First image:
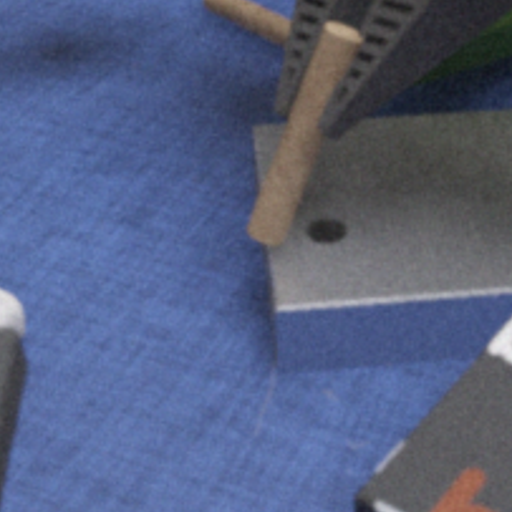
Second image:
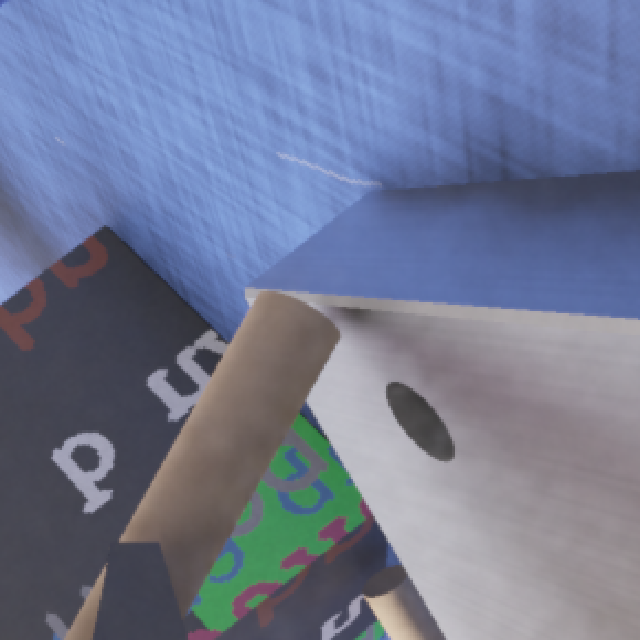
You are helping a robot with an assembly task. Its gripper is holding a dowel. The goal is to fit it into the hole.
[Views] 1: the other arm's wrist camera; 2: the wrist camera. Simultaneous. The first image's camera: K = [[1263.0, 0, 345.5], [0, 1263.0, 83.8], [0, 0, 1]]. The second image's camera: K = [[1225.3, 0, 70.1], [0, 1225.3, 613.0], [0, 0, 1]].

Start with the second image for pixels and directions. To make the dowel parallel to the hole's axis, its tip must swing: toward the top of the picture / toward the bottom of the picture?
Down

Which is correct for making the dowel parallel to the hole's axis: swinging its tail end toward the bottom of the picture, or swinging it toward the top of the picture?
Up

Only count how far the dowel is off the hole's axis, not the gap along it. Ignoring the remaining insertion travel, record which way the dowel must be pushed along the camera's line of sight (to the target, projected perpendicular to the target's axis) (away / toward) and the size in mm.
Away, 1.4 mm

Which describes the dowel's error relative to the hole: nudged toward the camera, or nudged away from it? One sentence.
It's nudged toward the camera.
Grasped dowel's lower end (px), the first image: (265, 234)
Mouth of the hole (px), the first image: (326, 231)
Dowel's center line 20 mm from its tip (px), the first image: (297, 151)
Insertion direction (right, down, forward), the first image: [-0.01, 0.87, 0.50]
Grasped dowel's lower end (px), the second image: (298, 317)
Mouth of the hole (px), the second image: (419, 422)
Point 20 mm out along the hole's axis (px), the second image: (245, 559)
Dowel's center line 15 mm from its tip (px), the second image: (215, 465)
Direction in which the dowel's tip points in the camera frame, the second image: [0.49, -0.87, 0.02]
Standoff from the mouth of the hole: 3.3 mm
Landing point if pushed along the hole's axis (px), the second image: (328, 294)
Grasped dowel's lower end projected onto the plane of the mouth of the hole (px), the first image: (265, 247)
